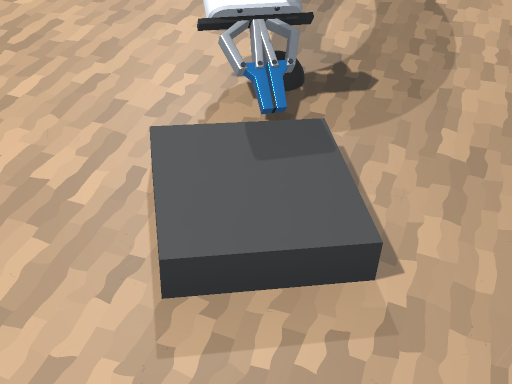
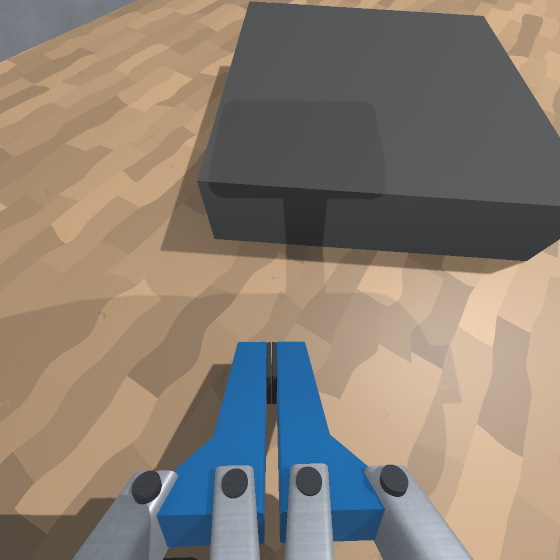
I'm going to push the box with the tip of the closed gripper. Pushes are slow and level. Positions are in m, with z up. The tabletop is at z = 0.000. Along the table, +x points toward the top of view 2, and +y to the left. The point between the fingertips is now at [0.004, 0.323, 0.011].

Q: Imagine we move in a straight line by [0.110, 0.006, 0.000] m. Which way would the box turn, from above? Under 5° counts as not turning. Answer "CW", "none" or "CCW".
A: CW

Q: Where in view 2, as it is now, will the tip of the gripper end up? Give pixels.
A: [262, 134]

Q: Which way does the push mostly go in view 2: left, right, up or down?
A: up

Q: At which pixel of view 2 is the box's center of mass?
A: [367, 112]

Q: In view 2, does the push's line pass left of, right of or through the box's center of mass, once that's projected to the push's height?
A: Left of it
